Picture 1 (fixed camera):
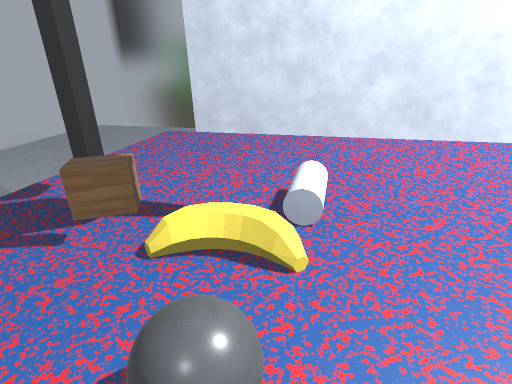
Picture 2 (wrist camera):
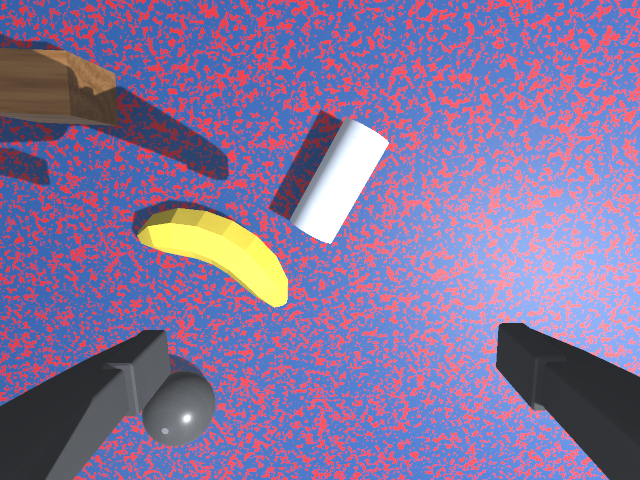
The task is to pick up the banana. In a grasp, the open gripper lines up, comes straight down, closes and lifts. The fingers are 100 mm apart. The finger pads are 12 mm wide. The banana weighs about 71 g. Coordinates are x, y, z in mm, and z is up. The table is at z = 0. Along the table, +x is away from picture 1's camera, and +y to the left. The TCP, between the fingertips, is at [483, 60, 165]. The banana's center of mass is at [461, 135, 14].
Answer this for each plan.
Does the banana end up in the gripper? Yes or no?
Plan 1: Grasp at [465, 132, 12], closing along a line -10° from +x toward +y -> Yes
